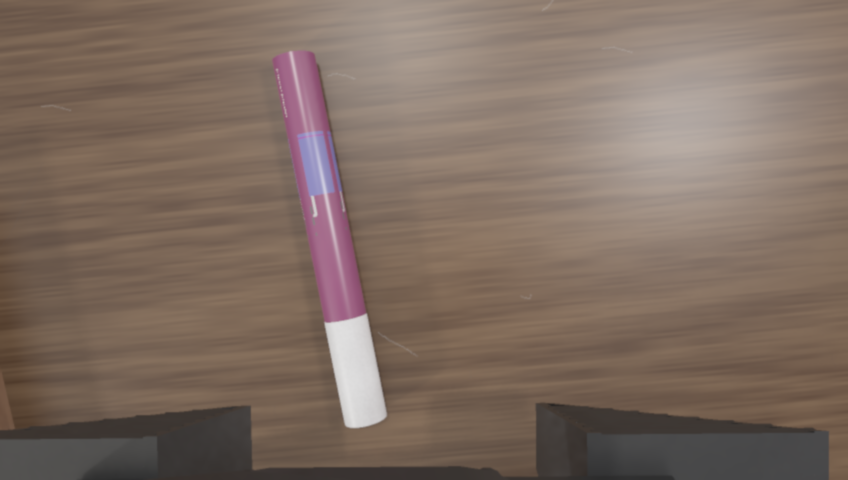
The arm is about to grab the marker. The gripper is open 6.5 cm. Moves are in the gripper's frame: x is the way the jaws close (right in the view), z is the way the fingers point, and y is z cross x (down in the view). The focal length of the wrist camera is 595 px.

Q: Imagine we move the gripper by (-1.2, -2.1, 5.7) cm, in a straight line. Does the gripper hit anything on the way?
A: No.

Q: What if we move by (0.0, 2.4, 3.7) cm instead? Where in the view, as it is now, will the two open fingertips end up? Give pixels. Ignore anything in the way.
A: (292, 472) and (514, 471)

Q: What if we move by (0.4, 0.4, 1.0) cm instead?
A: (280, 437) and (544, 434)

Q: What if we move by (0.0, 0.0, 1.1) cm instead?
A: (265, 421) and (528, 419)

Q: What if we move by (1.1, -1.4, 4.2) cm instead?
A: (331, 340) and (549, 337)
